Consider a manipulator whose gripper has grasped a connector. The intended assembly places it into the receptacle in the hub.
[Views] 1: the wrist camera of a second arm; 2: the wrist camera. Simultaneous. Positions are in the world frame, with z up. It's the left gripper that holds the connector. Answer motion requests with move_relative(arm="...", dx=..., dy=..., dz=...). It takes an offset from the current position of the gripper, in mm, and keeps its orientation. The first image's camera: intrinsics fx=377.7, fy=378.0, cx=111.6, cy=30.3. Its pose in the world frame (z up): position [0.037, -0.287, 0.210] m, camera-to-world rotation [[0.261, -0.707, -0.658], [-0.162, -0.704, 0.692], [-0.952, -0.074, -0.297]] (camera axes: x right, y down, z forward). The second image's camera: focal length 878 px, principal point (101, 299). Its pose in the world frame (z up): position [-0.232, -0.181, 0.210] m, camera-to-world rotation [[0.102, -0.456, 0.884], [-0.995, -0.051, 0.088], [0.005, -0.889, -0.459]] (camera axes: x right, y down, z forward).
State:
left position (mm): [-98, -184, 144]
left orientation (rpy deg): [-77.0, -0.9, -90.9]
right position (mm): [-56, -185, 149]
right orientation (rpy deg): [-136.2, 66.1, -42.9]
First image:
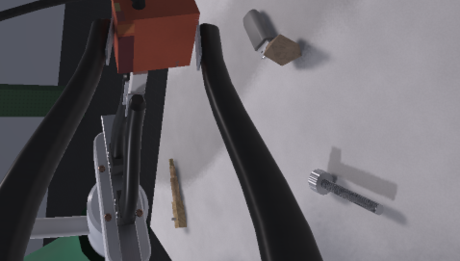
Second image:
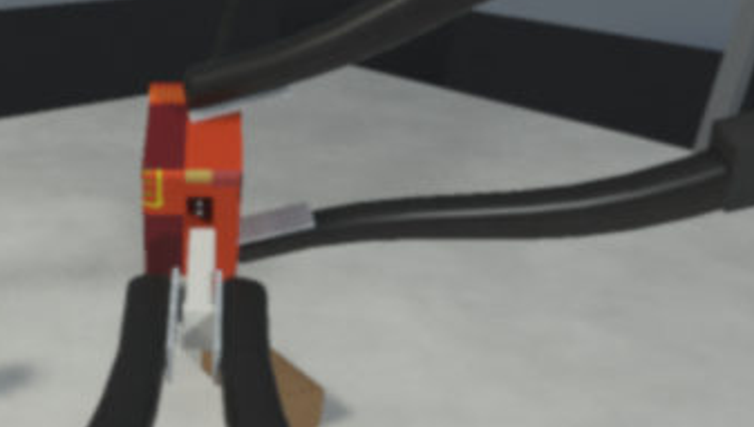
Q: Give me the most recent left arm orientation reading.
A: [-77.0, -0.9, -90.9]
